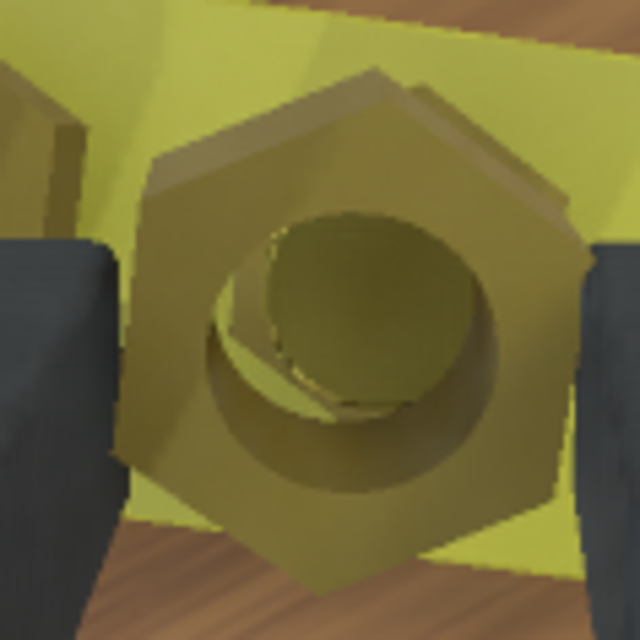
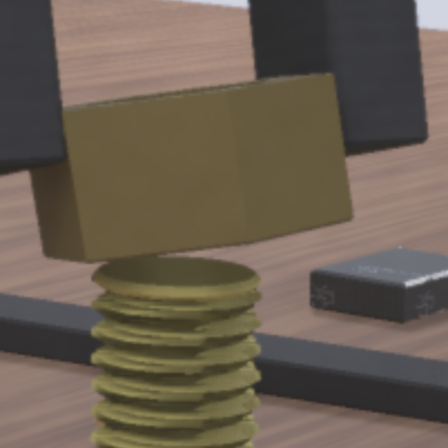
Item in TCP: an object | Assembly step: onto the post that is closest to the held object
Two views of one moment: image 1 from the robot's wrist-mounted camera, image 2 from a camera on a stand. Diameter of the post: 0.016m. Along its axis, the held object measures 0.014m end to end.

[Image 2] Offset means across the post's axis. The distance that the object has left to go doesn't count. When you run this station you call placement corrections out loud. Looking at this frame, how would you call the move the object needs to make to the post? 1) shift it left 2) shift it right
1

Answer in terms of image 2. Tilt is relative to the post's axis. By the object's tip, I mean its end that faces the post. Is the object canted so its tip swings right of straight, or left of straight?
Right

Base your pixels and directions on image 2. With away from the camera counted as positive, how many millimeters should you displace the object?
-0.9 mm

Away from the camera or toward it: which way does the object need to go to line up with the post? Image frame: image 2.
toward

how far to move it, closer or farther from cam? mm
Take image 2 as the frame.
closer, 0.9 mm

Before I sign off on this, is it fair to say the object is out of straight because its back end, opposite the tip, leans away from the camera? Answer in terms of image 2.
Yes

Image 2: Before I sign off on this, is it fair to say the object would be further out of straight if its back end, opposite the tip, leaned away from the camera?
Yes

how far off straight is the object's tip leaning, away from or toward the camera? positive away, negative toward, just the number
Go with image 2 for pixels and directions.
-6°
